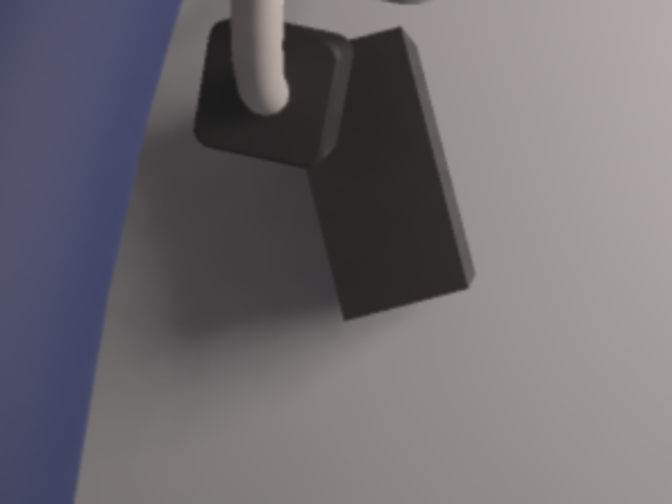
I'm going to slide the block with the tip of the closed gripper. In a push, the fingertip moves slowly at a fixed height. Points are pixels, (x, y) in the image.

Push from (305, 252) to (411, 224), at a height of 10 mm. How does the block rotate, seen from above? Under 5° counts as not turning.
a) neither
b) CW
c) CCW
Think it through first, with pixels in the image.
In the image, it goes mostly right.
The center of mass is at (383, 173). Projected to the push's height, it's at (390, 173).
The push's line passes below the center of mass.
Pushing right, below the center of mass, turns it counterclockwise.
Answer: c
